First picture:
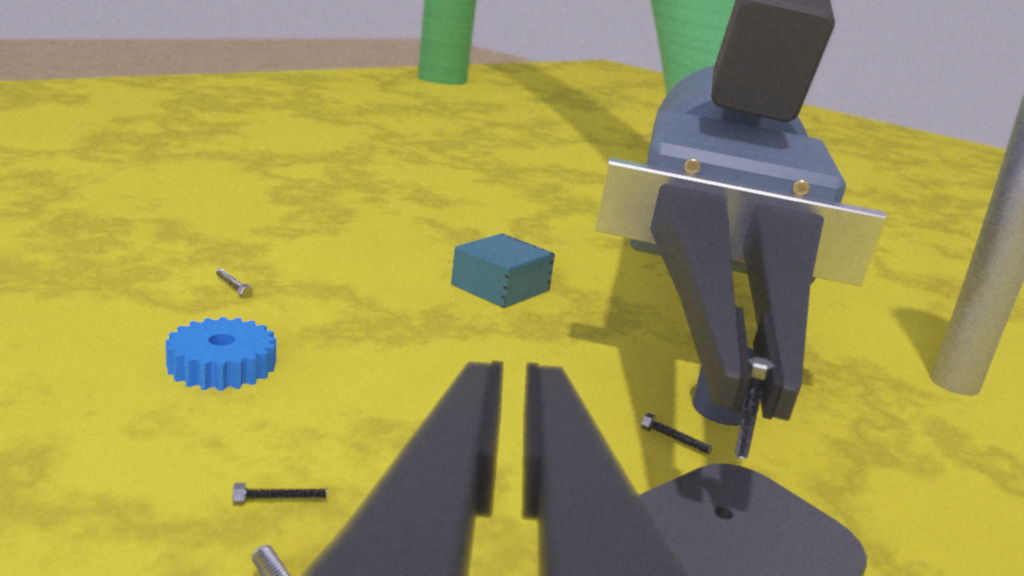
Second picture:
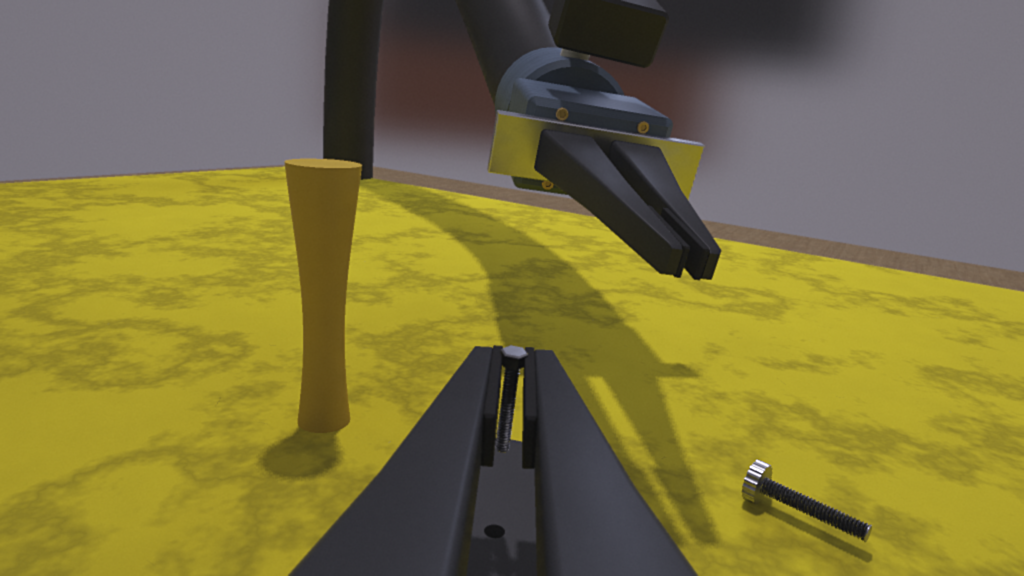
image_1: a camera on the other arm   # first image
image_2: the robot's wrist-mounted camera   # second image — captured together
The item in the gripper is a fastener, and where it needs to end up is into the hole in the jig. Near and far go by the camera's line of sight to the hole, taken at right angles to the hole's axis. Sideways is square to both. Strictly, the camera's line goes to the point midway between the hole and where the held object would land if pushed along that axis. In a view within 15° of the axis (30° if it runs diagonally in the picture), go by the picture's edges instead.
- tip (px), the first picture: (741, 455)
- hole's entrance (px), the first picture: (723, 513)
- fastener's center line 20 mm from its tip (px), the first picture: (759, 371)
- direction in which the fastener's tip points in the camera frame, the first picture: [-0.10, 0.94, 0.32]
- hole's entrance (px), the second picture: (494, 531)
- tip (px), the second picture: (502, 448)
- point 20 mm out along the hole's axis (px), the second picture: (501, 445)
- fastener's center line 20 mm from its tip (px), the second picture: (513, 360)
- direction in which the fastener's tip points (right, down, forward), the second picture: [-0.11, 0.94, 0.34]
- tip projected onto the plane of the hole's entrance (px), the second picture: (495, 521)
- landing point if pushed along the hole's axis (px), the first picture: (723, 521)
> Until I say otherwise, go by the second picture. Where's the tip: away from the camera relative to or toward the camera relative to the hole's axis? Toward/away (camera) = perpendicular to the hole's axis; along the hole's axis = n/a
away
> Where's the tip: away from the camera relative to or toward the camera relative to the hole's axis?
away
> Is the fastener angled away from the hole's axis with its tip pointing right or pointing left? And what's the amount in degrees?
left, 2°
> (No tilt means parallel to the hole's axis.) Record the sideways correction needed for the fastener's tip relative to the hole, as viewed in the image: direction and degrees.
Right, 2°
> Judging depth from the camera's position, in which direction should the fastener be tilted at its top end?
Away from the camera's position
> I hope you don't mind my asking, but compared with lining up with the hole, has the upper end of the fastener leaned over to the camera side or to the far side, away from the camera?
Camera side
